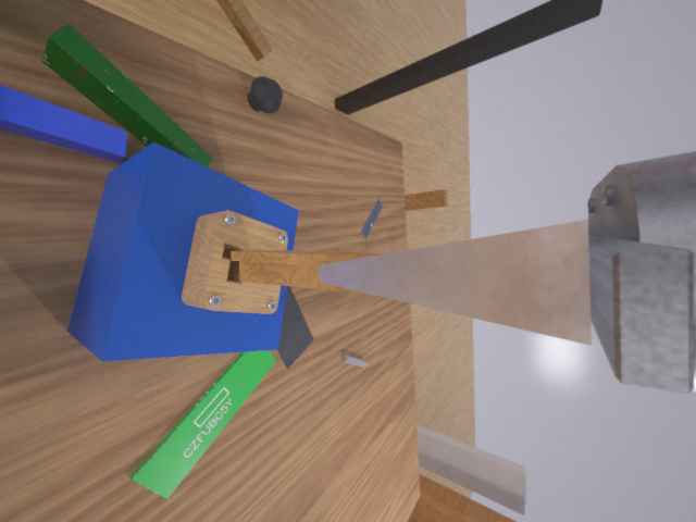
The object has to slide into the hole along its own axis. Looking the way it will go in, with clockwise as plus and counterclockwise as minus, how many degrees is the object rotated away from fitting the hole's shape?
-17°
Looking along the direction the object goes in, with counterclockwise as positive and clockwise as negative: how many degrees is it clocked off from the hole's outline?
17°
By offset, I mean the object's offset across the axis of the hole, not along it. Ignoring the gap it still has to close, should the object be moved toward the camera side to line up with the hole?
Yes
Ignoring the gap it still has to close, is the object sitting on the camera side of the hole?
No
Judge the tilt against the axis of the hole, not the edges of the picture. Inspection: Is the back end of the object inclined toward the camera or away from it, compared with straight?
The back end is inclined 10° away from the camera.
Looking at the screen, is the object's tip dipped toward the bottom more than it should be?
No
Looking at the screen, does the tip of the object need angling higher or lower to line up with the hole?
Lower
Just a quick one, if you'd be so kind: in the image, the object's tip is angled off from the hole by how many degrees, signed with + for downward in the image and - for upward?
-2°
